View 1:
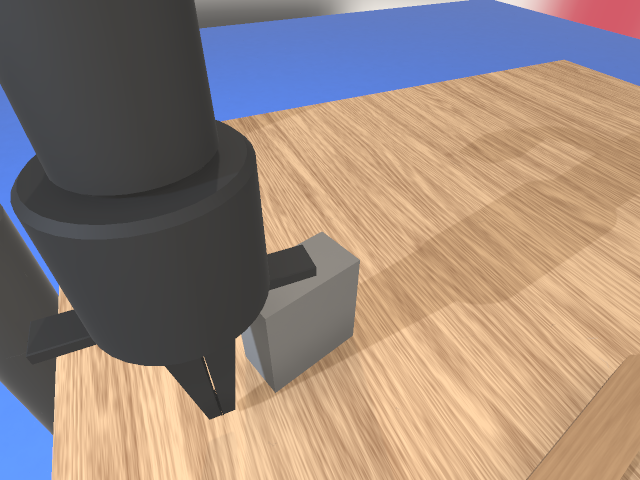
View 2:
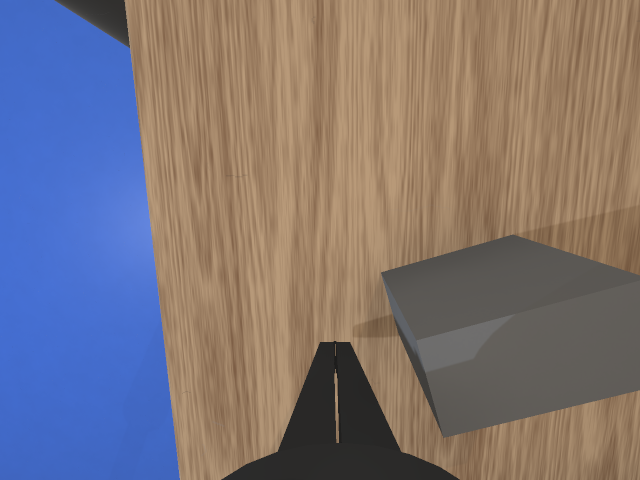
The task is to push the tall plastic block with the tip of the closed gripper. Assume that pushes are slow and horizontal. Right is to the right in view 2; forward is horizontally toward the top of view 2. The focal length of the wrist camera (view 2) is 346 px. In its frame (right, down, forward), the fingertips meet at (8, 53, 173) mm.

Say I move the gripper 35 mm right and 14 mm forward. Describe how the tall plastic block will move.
It slides along with almost no turn.

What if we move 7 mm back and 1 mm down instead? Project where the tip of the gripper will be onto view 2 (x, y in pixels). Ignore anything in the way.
(334, 359)

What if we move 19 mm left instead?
(296, 346)

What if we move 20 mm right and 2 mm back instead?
(374, 350)
